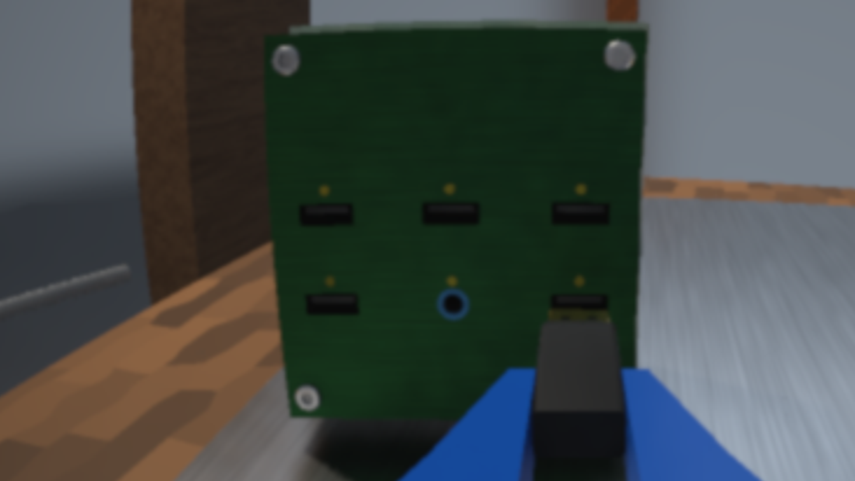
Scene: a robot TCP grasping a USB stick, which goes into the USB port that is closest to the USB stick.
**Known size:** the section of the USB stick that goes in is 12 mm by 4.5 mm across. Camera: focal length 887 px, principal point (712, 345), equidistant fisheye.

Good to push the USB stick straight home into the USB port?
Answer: Yes. It's lined up and straight, so guide it straight in.
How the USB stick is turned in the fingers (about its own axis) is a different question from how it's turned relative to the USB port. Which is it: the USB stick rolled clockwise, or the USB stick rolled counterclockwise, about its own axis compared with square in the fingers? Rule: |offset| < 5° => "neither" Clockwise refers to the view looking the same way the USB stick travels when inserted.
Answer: neither
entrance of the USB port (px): (579, 304)
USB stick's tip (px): (578, 320)
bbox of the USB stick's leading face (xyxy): [549, 309, 608, 330]
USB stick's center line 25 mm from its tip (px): (578, 364)
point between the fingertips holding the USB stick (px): (578, 391)
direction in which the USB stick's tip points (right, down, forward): [-0.14, -0.34, 0.93]
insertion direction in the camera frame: [-0.14, -0.34, 0.93]
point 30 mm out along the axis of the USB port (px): (578, 353)
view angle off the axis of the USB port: 17°
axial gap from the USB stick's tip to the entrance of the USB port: 10 mm
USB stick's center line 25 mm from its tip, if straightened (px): (578, 364)
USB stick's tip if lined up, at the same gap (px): (579, 319)
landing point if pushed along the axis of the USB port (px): (579, 304)
